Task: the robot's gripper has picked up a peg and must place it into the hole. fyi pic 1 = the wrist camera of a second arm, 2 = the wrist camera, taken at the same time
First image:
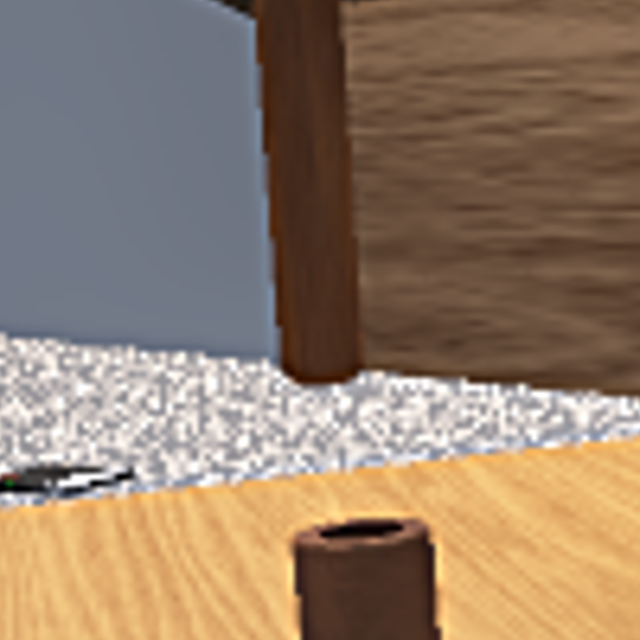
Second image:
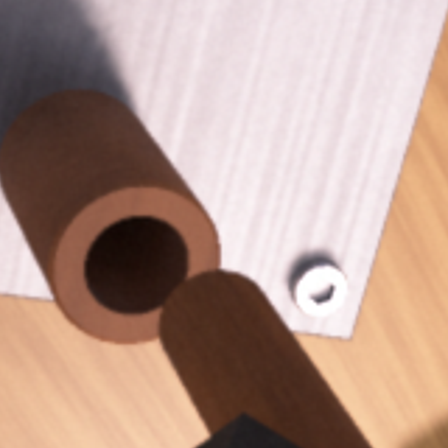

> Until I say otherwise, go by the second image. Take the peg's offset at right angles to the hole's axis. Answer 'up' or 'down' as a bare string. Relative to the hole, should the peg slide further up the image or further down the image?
down

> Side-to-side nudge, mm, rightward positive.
-1.9 mm

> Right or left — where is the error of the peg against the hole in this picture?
Right
